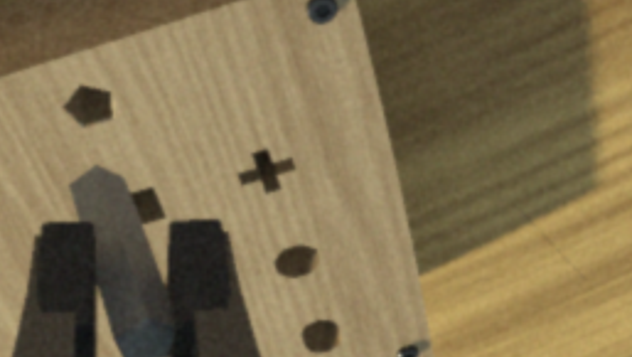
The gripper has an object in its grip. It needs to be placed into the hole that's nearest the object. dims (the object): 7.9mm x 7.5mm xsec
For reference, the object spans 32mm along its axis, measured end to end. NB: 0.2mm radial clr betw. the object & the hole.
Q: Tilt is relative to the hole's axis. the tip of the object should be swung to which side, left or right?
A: right

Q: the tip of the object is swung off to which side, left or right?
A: left

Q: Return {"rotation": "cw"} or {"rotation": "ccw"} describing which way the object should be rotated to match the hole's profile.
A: {"rotation": "ccw"}

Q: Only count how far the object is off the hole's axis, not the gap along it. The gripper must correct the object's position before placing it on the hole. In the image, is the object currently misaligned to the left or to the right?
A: To the right

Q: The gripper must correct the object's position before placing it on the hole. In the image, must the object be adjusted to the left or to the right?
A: To the left

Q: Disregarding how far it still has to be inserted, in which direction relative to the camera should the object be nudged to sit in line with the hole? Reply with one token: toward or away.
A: away

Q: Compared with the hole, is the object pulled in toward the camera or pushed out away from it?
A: Pulled in

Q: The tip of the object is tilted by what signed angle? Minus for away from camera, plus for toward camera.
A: -5°

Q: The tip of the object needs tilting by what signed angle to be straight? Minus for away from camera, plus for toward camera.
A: +5°
